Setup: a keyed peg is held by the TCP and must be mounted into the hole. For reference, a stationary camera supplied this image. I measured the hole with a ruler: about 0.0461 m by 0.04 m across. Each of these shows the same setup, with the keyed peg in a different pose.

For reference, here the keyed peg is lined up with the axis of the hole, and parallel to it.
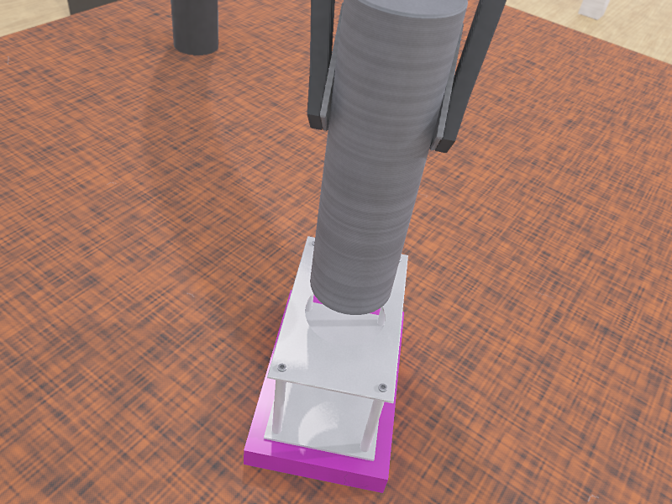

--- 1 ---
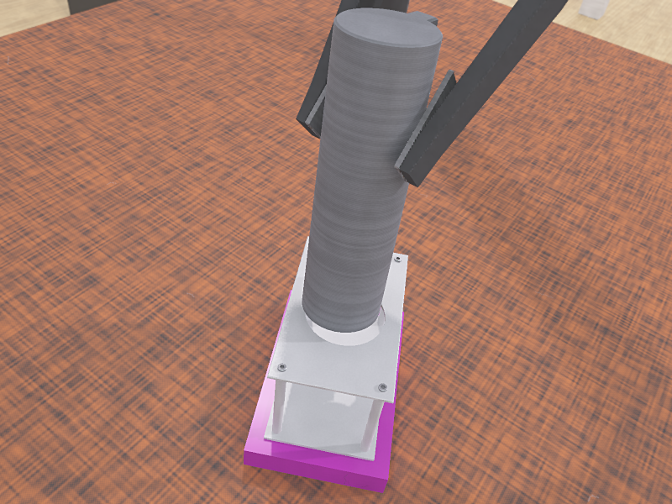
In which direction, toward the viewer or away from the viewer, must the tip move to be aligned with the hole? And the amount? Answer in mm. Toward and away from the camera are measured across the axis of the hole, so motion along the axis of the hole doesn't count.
1.2 mm toward
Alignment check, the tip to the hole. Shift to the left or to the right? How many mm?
2.9 mm right

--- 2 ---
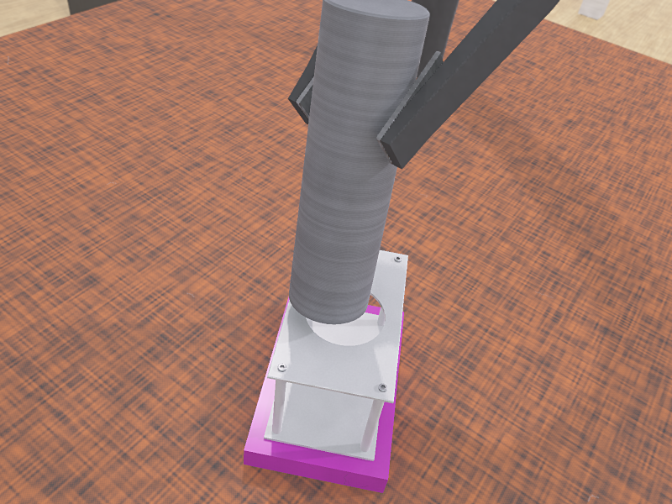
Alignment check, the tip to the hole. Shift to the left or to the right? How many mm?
9.3 mm right

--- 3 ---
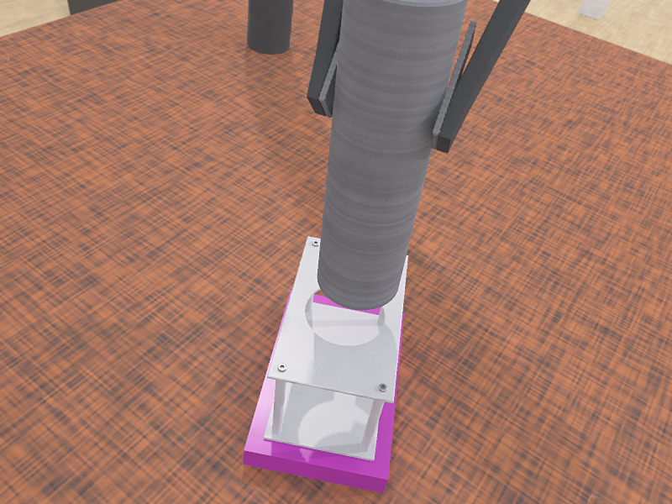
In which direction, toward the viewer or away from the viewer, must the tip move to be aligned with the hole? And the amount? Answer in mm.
0.9 mm toward
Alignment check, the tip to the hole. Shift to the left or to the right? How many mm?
2.9 mm left

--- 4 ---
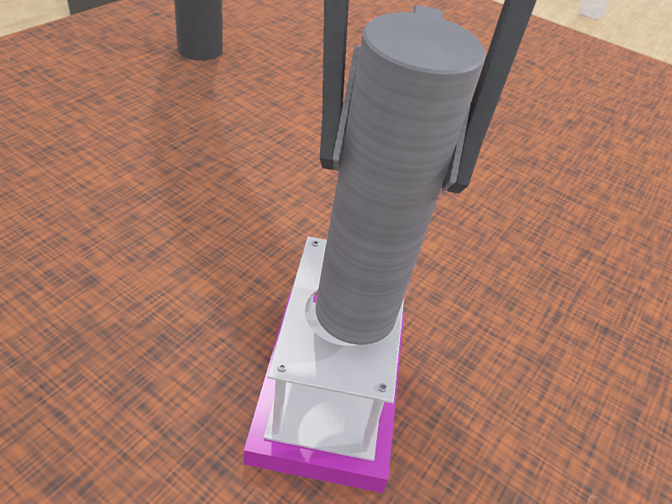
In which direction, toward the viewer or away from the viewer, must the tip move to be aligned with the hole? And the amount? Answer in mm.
7.6 mm away
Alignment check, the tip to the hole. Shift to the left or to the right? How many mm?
4.8 mm left

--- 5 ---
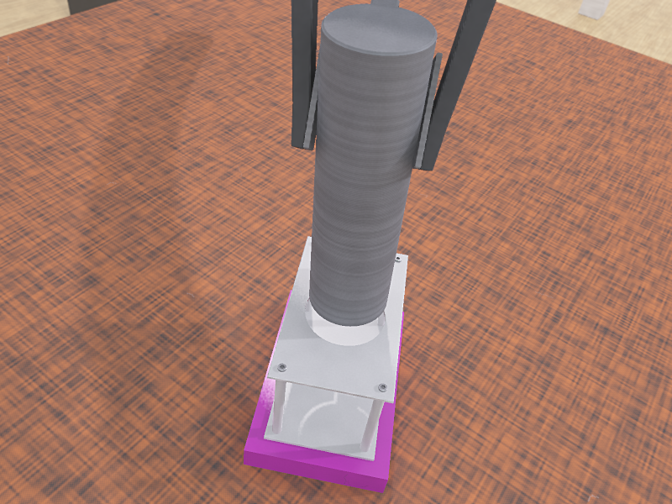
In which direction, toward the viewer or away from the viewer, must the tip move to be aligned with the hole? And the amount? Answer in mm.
4.6 mm toward

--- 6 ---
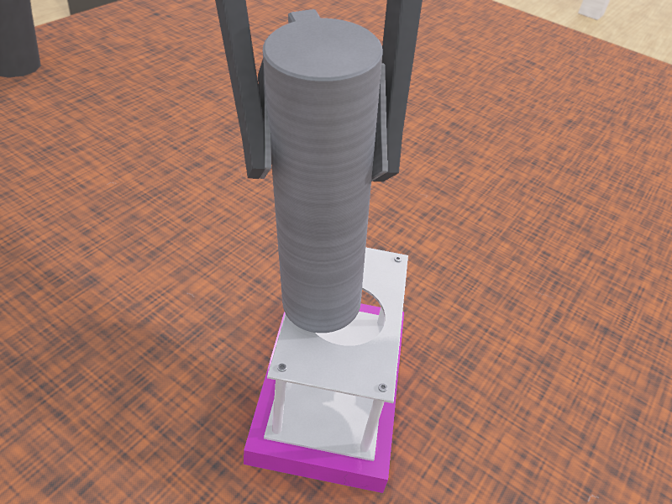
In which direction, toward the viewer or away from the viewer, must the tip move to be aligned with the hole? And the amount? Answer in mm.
1.6 mm toward
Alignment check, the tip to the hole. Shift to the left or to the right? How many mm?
12.4 mm right

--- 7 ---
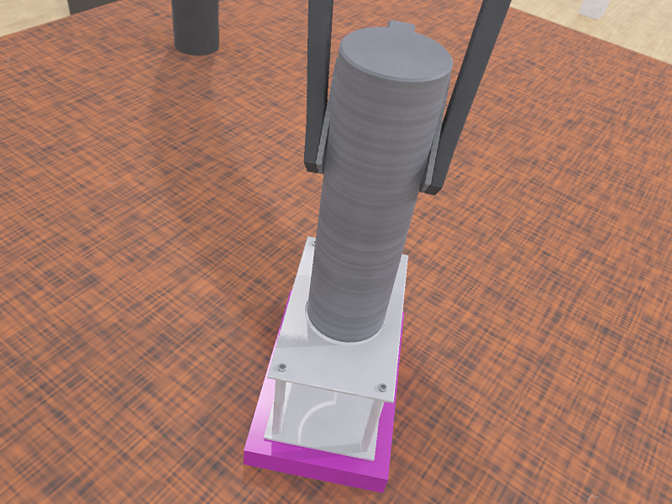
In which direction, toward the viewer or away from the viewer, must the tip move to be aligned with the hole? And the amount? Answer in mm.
0.0 mm
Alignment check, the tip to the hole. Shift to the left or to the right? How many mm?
0.3 mm left
